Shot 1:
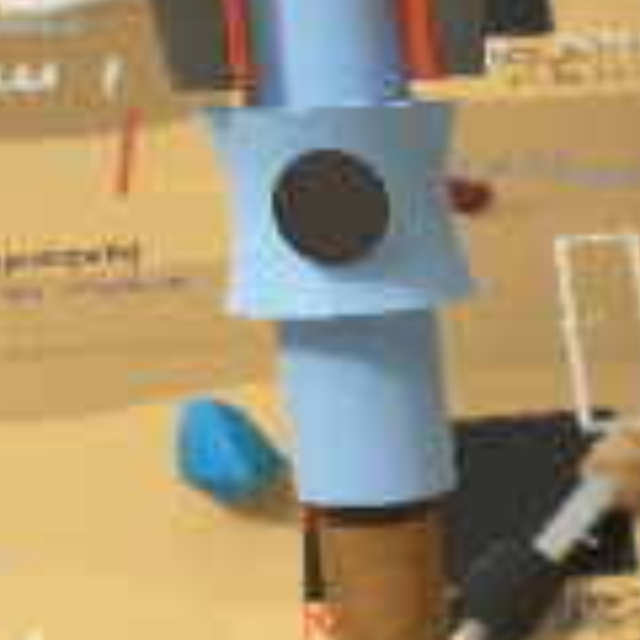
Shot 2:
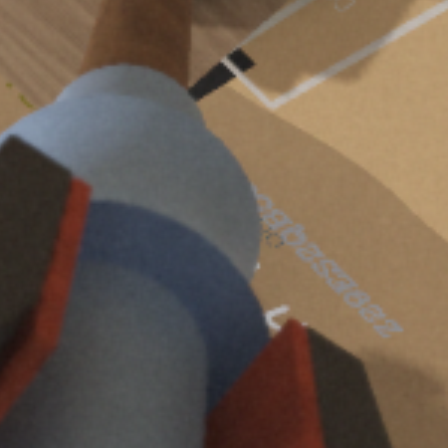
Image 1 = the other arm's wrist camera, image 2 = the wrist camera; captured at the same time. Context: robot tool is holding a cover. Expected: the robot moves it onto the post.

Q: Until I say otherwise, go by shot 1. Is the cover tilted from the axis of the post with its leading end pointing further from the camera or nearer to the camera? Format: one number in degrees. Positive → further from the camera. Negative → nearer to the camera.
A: 0
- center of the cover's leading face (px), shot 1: (377, 489)
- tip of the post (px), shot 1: (376, 513)
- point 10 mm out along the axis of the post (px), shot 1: (365, 426)
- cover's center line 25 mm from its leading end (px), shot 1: (349, 263)
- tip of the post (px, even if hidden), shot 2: (125, 127)
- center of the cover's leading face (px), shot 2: (125, 141)
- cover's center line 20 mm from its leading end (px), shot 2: (111, 229)
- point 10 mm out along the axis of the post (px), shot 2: (118, 165)
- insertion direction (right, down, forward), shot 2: [0.00, -0.26, 0.97]
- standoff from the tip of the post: 3 mm
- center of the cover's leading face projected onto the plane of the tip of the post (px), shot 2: (127, 131)
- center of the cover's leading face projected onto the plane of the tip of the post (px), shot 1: (380, 513)
